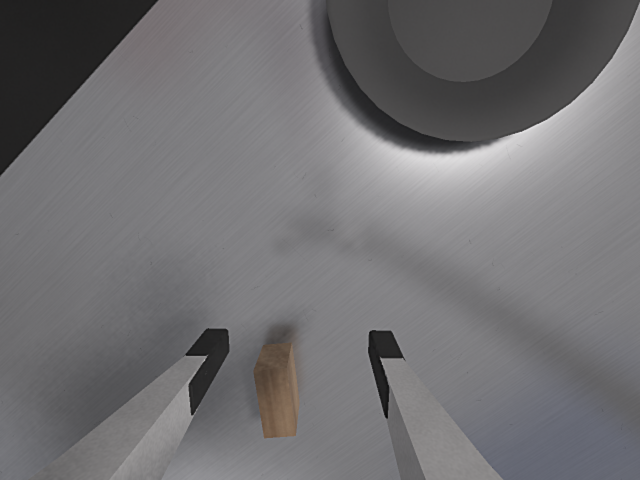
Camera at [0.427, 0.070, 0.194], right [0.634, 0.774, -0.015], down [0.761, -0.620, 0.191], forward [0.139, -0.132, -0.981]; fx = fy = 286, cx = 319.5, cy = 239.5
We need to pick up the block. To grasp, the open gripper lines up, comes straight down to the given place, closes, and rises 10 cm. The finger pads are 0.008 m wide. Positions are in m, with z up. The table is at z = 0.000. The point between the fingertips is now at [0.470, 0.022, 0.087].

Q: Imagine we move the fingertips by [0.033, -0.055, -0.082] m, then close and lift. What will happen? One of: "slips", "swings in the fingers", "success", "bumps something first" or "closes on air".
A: success
